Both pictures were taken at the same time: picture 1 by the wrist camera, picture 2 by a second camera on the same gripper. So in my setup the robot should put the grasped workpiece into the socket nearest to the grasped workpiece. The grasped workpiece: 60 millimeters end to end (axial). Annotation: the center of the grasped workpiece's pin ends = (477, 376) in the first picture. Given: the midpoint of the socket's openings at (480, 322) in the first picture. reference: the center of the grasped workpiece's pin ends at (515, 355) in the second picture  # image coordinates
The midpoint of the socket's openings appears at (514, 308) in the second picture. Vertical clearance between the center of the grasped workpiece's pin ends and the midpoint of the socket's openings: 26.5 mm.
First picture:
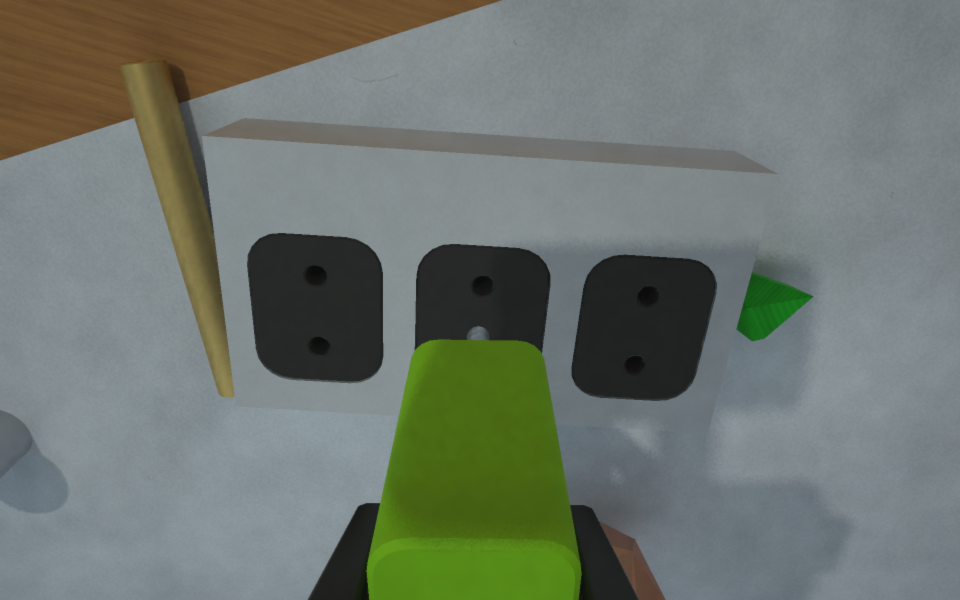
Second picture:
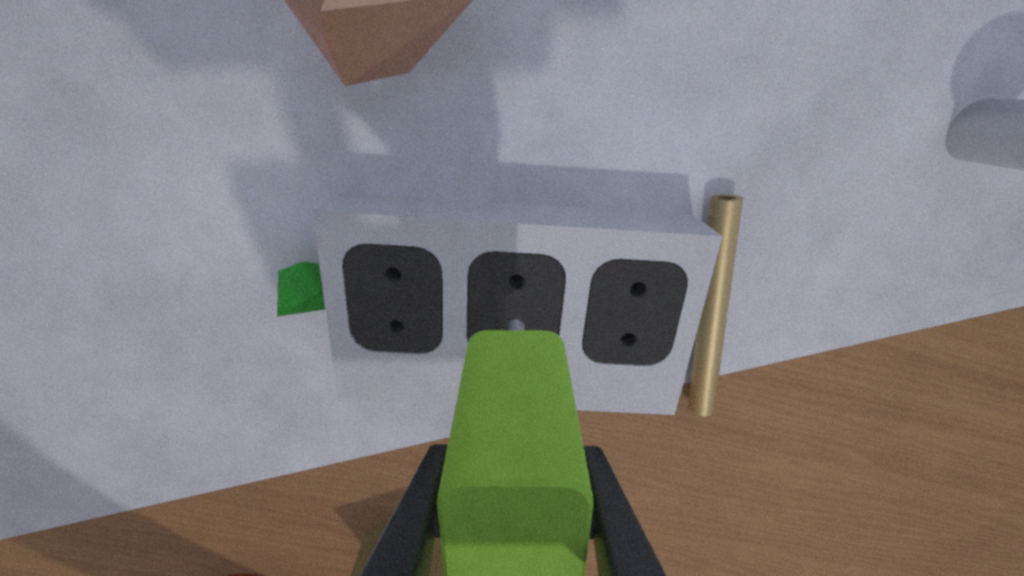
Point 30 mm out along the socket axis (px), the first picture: (479, 391)
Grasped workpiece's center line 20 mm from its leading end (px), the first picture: (476, 438)
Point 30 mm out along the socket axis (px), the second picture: (514, 359)
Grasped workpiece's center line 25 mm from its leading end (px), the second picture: (515, 416)
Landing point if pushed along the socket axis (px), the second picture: (516, 312)
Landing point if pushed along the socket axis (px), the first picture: (478, 317)
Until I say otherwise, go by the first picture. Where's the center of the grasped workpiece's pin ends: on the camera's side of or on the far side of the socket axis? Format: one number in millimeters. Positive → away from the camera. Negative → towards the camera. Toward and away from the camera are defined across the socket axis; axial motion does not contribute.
-1.2
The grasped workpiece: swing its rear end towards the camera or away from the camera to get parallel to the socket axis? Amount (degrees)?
0 degrees
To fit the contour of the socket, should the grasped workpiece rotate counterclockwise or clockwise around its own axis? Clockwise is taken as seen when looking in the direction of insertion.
Clockwise
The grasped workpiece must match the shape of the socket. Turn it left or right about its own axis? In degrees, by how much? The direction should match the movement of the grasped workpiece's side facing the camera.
3 degrees right
